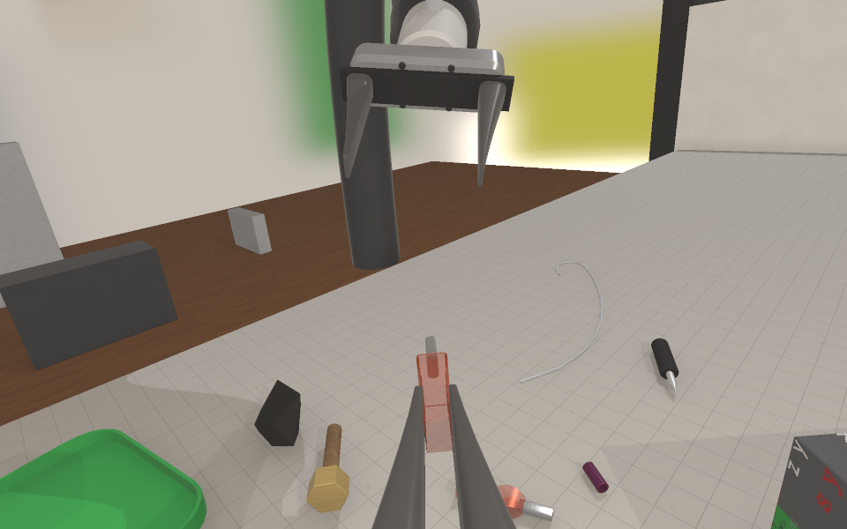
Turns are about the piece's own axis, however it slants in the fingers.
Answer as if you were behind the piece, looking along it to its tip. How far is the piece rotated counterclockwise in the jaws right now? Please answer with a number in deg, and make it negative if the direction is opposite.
+2.0
